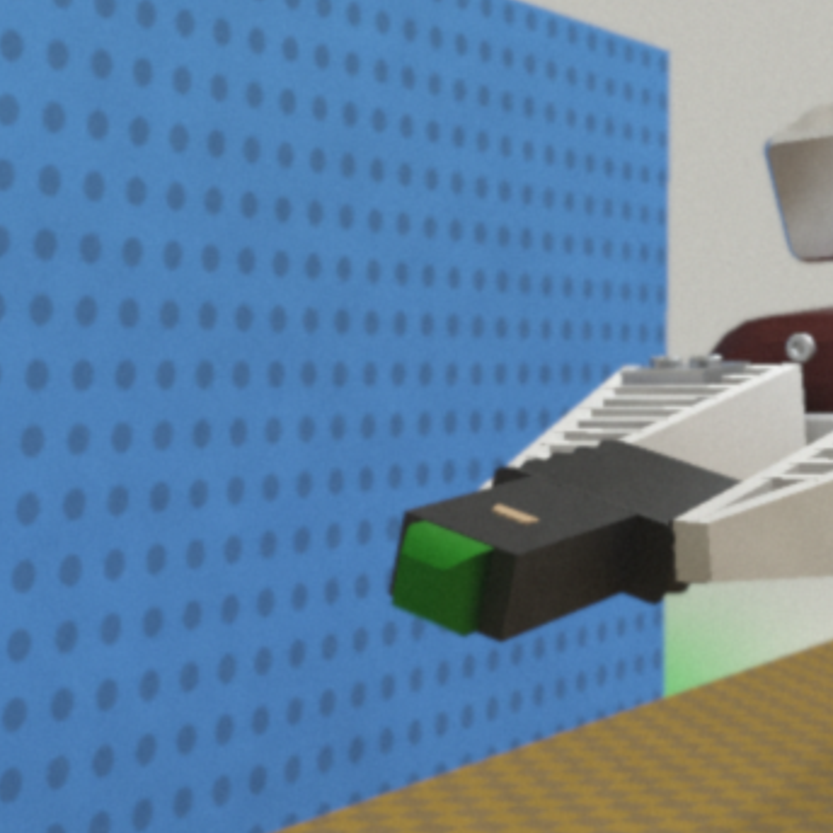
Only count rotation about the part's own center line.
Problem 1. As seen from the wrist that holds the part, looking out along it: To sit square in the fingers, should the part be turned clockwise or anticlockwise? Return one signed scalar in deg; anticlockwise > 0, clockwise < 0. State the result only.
-17
